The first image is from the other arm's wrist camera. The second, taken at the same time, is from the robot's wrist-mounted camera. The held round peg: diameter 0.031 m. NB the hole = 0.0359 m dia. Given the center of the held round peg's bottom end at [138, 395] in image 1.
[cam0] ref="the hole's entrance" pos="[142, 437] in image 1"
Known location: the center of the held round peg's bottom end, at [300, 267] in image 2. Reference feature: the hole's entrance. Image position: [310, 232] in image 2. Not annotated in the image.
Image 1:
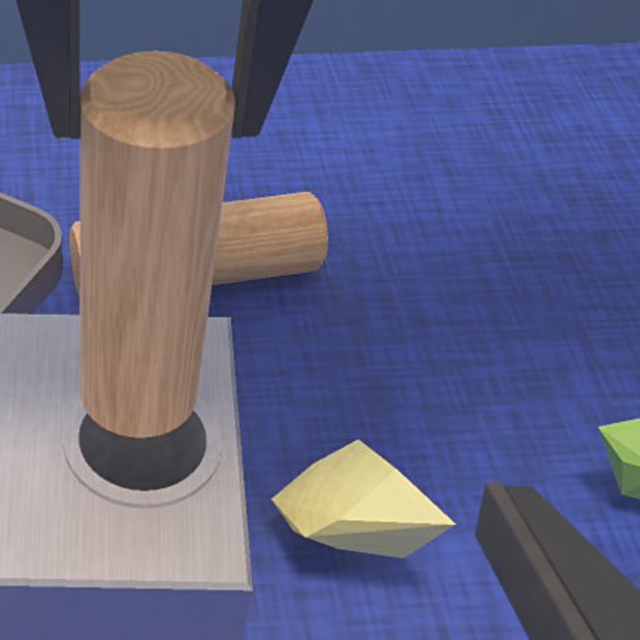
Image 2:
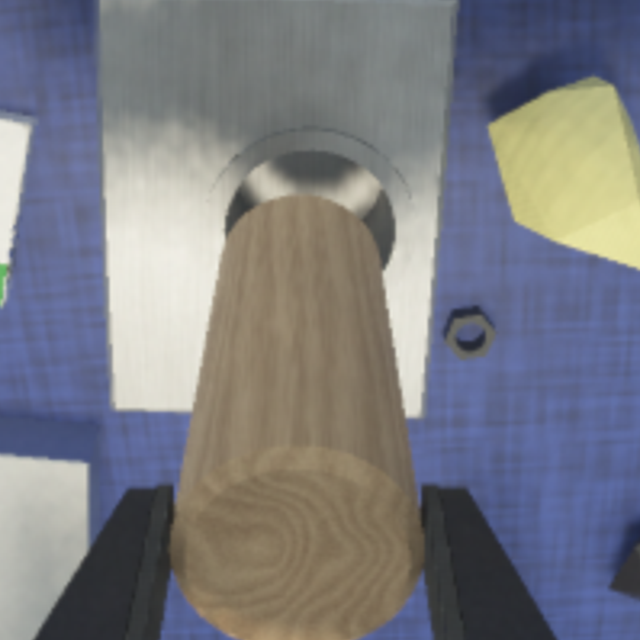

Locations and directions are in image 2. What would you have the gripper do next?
Move the held round peg 2 mm right. Then guide it straight in.
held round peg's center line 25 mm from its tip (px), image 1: [142, 331]
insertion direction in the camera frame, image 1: [0.00, 0.62, 0.78]
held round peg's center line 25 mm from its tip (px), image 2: [299, 320]
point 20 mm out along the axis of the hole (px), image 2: [310, 268]
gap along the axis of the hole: 19 mm
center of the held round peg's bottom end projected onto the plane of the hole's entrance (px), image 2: [300, 233]
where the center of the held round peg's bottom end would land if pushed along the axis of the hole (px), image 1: [135, 438]
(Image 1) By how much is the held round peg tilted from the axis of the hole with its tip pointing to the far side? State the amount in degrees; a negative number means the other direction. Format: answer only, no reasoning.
0
